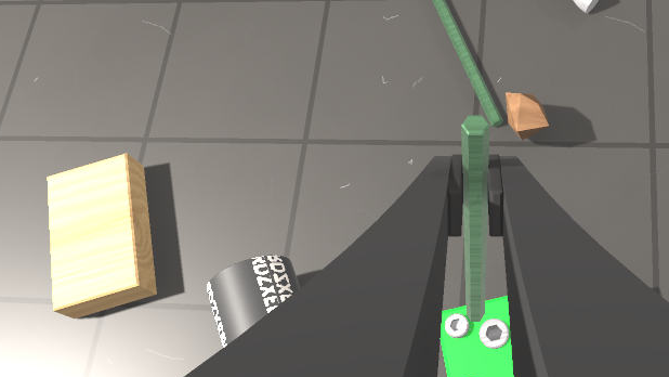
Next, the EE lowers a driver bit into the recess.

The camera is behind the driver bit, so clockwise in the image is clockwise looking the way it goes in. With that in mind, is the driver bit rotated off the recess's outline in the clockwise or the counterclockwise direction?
It's rotated off in the clockwise direction.

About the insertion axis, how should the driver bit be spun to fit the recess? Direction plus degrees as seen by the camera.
CCW 11°

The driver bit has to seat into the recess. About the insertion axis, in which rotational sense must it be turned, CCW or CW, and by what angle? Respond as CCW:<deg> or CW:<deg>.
CCW:11

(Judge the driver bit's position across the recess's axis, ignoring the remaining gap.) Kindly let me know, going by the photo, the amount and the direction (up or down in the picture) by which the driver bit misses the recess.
Down, 2.8 mm

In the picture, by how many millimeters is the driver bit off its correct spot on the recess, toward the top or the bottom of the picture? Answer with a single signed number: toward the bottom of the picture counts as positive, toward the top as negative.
+2.8 mm

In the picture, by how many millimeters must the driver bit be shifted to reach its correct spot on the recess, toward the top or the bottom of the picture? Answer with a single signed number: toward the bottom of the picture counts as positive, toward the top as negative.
-2.8 mm

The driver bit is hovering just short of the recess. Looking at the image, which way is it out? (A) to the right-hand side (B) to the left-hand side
B

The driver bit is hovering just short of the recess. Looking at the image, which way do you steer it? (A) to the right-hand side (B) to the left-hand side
A

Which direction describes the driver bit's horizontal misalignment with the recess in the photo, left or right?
Left

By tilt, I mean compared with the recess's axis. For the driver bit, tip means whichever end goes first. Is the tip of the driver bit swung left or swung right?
It's swung left.

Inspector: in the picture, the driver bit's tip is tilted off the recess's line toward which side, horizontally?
Left

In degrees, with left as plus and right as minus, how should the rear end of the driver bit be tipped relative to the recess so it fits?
+6°

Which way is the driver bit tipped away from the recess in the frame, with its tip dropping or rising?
dropping

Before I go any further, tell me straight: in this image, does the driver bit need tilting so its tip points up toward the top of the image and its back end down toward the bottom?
Yes

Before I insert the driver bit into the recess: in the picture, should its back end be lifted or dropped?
Dropped
